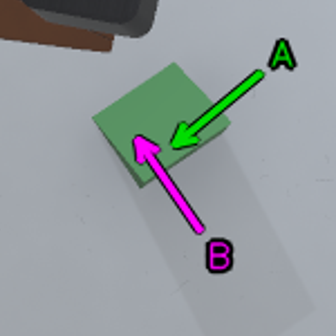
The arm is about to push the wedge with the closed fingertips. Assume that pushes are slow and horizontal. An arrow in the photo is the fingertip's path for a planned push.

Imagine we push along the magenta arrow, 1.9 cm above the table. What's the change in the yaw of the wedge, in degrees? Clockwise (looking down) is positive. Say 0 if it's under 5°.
56
